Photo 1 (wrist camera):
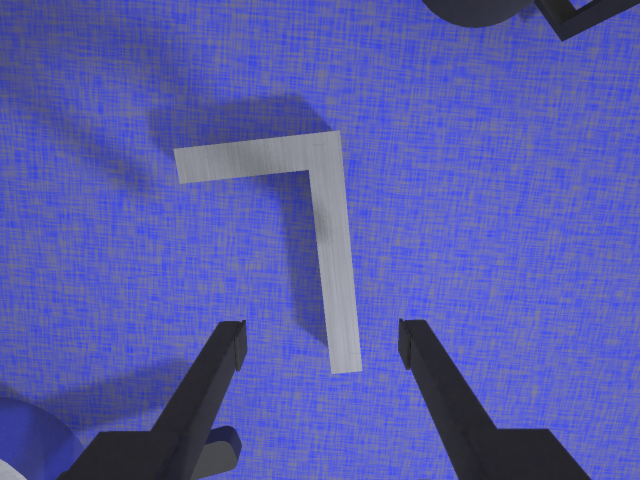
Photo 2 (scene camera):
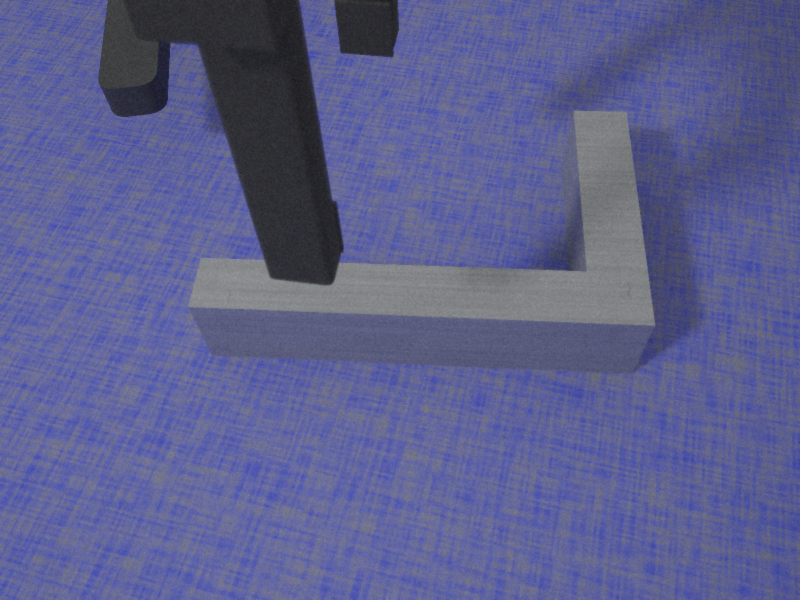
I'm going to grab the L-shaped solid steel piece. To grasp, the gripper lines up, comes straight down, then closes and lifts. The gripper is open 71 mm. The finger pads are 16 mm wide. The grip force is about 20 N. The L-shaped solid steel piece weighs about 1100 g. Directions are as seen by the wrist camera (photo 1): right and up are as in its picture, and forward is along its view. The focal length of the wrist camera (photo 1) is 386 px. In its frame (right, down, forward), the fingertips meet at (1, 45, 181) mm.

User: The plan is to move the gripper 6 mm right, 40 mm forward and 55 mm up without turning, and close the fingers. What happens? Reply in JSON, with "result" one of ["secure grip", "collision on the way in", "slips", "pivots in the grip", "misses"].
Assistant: {"result": "misses"}

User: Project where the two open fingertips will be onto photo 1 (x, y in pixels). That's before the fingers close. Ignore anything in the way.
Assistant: (269, 221) and (393, 220)

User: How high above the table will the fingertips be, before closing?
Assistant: 39 mm

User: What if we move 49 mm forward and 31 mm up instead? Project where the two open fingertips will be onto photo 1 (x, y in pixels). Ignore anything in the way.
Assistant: (262, 263) and (381, 262)

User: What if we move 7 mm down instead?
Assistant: (246, 351) and (398, 350)

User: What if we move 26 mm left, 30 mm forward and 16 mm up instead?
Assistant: (209, 292) and (339, 290)

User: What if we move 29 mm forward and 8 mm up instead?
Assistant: (257, 306) and (387, 305)

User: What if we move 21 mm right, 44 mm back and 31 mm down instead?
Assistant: (282, 454) and (482, 453)

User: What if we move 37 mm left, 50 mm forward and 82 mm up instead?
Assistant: (201, 177) and (320, 176)

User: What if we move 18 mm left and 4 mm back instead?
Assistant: (206, 337) and (361, 336)

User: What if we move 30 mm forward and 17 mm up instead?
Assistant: (257, 291) and (387, 290)
